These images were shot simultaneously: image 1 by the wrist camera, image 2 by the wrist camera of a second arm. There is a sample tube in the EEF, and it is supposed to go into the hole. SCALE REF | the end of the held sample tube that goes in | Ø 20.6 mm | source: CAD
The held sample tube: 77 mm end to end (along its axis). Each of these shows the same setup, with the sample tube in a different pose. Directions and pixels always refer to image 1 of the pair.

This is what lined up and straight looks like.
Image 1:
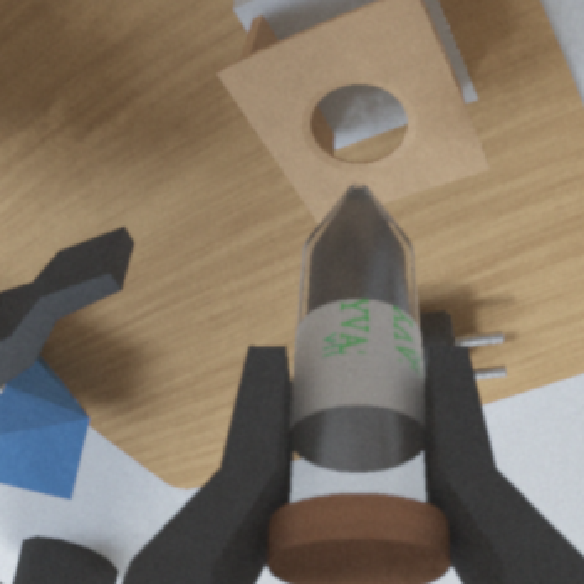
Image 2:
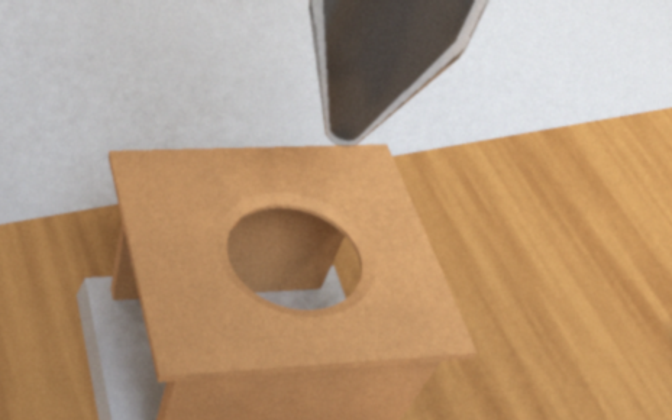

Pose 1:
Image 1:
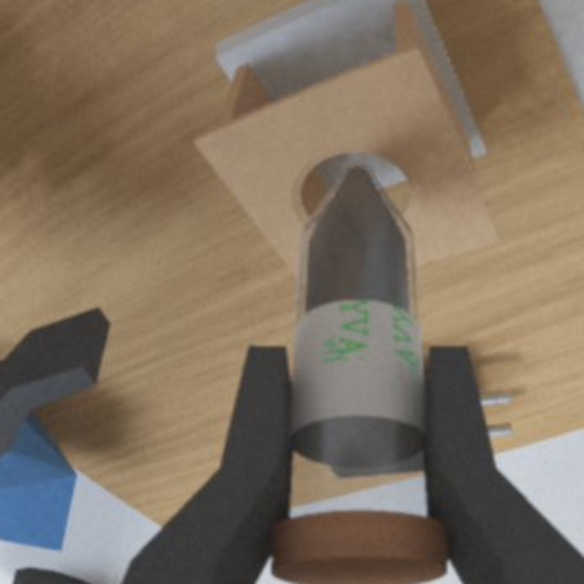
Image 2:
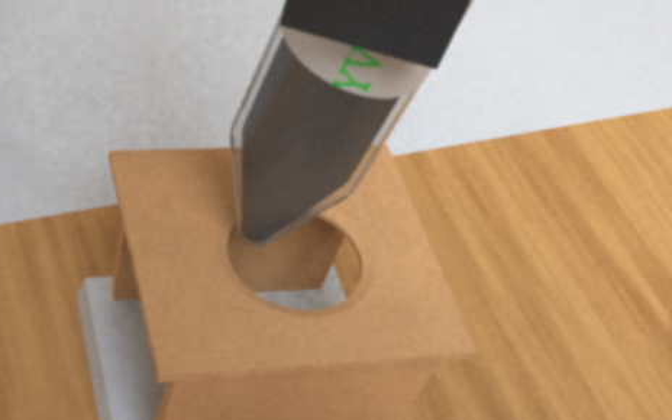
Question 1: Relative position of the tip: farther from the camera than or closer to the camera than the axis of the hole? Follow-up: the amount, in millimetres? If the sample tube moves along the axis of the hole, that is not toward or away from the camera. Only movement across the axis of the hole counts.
closer, 8 mm

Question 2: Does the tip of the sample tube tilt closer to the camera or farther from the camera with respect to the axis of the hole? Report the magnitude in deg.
closer, 7 deg

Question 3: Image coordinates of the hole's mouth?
(355, 198)

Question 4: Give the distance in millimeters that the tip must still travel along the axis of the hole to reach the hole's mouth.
0 mm

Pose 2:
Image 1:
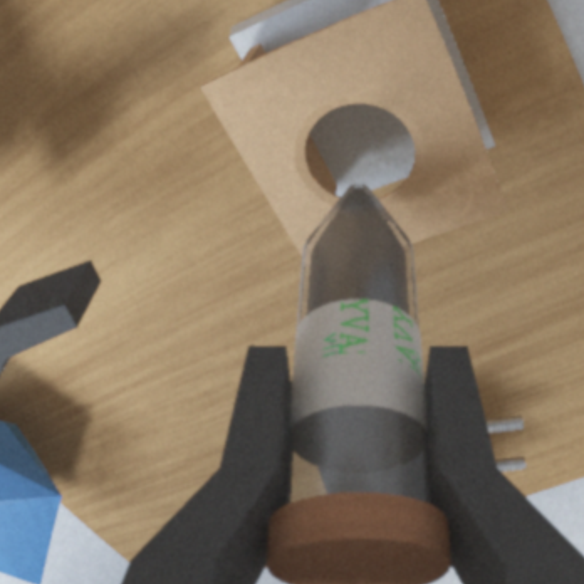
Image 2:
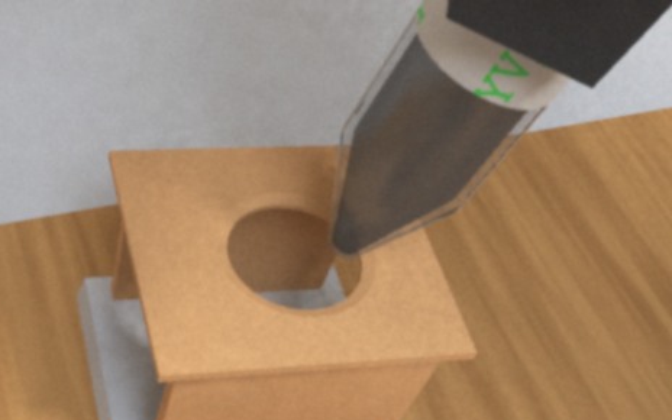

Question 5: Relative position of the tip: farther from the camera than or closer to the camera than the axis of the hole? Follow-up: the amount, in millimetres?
farther, 7 mm

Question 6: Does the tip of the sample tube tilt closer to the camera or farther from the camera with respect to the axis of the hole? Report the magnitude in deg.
closer, 10 deg

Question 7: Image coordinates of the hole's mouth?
(359, 156)

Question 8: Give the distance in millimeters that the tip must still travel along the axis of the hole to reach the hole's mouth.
4 mm

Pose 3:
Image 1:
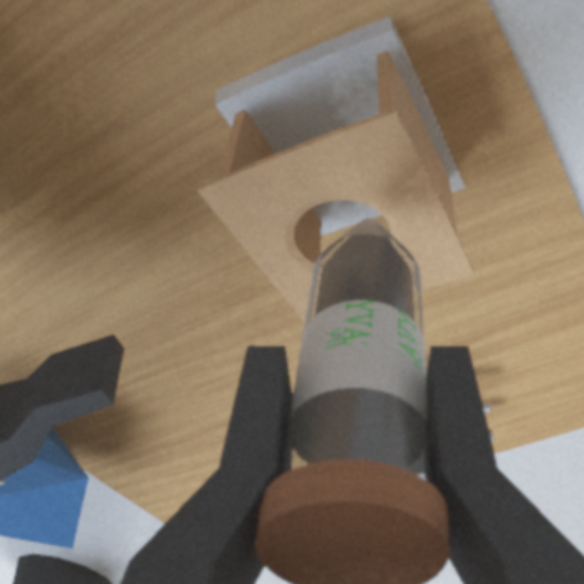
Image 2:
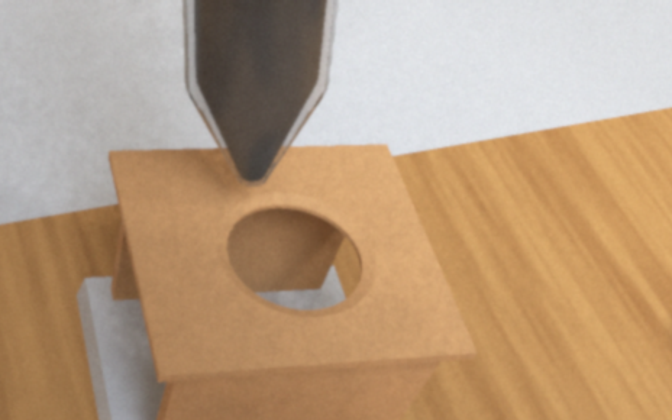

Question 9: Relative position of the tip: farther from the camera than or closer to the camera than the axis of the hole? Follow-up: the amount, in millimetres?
closer, 10 mm

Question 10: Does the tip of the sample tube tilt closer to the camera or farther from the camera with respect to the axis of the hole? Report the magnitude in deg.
farther, 11 deg

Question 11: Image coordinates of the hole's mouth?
(342, 239)

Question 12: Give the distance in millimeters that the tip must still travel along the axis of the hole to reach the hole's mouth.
7 mm

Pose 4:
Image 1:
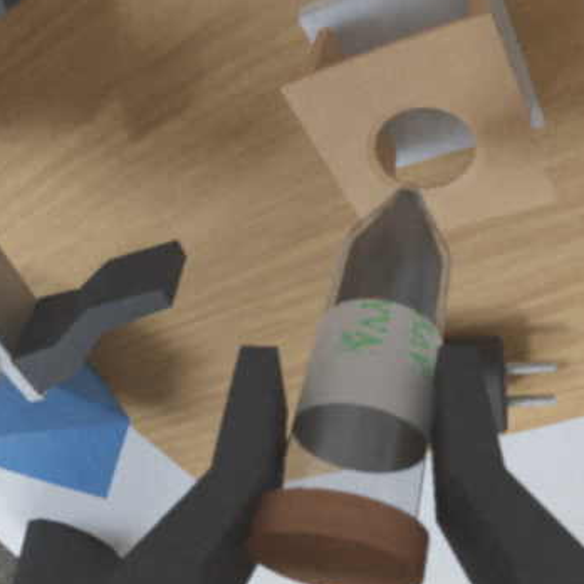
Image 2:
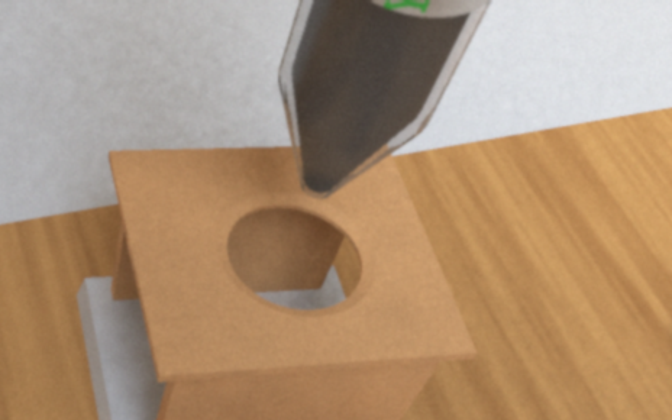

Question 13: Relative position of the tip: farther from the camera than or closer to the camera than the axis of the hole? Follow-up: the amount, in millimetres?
closer, 1 mm

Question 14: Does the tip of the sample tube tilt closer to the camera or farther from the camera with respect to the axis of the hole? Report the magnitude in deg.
0 deg

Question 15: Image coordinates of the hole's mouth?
(424, 151)

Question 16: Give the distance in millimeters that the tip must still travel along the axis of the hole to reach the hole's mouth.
17 mm

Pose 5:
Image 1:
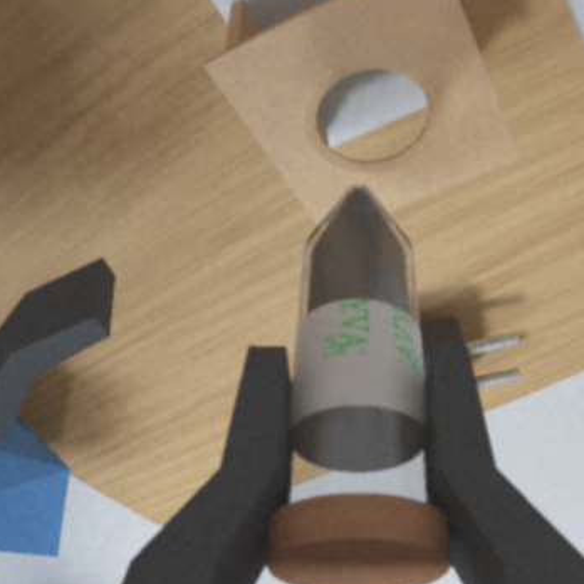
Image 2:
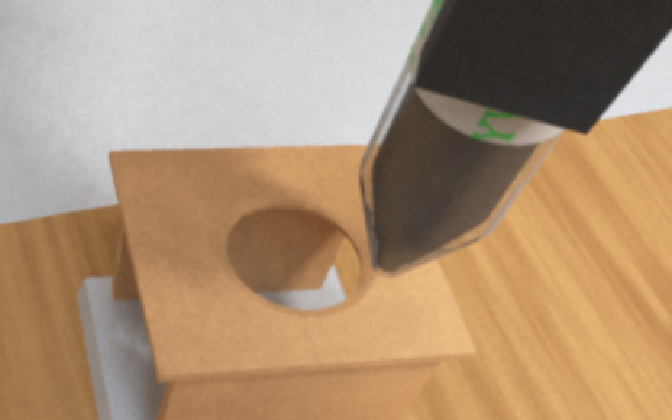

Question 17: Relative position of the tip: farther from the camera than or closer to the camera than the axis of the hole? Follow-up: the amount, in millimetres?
farther, 13 mm

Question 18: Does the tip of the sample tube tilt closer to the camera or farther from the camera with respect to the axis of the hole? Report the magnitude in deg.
farther, 1 deg

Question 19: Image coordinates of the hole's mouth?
(373, 120)

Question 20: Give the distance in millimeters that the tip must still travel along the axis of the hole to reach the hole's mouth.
6 mm
